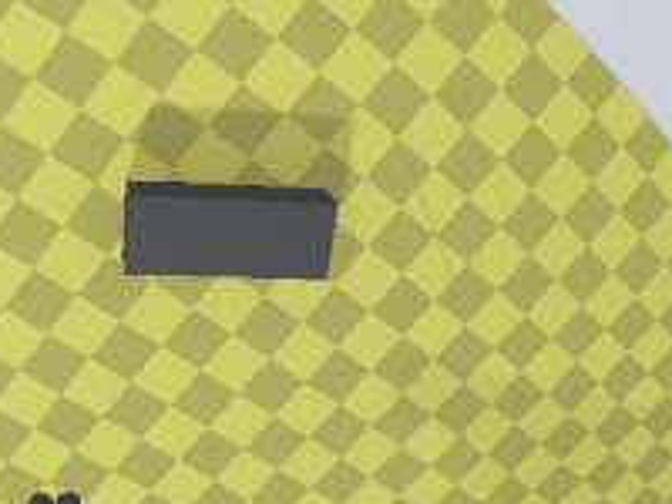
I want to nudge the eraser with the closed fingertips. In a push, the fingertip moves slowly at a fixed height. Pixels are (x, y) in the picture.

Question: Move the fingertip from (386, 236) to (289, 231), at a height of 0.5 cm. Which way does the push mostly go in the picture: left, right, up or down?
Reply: left

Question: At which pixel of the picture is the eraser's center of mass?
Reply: (228, 230)

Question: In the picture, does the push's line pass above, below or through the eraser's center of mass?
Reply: Through it

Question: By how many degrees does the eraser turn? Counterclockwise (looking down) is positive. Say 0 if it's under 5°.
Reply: 0
